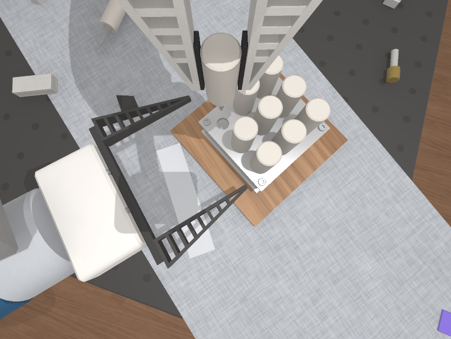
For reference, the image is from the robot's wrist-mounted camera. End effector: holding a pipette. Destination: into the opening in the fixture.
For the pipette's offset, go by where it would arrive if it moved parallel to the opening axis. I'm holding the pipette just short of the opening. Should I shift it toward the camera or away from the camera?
I should shift it away from the camera.
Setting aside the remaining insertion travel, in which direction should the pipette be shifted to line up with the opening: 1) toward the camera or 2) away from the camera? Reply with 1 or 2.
2
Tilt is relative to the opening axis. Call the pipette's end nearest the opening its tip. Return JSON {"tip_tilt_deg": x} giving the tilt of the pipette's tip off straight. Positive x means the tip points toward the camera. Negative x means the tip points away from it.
{"tip_tilt_deg": -3}
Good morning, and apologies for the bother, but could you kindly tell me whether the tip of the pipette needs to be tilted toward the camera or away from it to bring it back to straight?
Toward
